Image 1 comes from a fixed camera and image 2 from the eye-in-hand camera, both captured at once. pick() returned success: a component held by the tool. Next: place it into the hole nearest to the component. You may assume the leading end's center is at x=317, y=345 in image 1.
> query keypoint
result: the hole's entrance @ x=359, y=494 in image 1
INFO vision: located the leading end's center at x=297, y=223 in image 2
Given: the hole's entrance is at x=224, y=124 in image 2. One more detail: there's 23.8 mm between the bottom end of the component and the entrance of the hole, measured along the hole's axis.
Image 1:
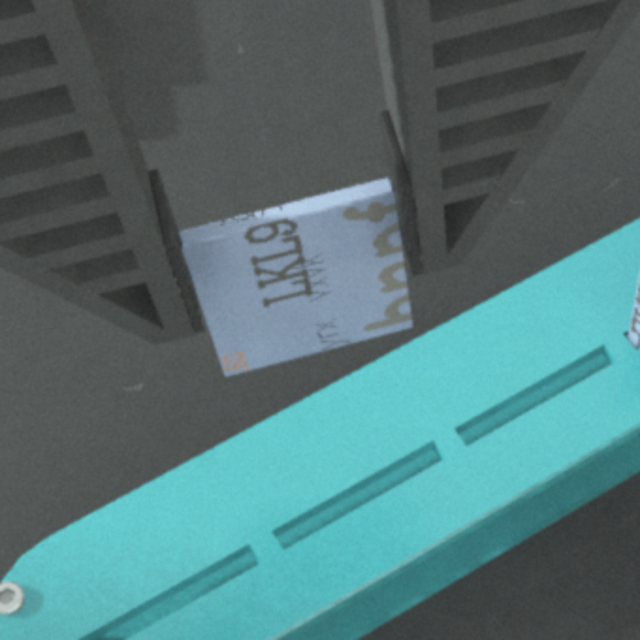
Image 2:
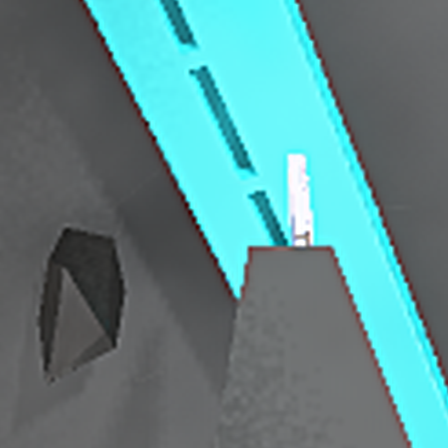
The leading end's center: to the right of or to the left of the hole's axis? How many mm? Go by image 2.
9.6 mm right
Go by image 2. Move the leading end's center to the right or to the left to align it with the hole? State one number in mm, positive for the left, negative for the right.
9.6
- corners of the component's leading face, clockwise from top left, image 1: x=222, y=363, x=408, y=313, x=412, y=327, x=225, y=377
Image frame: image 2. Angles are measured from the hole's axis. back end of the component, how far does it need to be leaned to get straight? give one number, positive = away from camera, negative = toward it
+5°
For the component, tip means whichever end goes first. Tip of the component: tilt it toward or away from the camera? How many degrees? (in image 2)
Toward, 5°
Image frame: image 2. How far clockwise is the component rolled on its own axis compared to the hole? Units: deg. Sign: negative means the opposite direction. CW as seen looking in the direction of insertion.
18
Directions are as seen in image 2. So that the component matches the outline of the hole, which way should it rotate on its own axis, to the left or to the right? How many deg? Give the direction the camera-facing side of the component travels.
18° left
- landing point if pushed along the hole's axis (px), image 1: x=324, y=437
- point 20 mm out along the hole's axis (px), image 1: x=357, y=420
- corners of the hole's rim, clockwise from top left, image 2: x=188, y=70, x=207, y=64, x=258, y=175, x=240, y=181
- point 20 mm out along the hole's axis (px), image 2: x=230, y=220
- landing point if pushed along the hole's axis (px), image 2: x=281, y=108
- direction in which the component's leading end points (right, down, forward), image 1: [0.05, 0.52, 0.85]
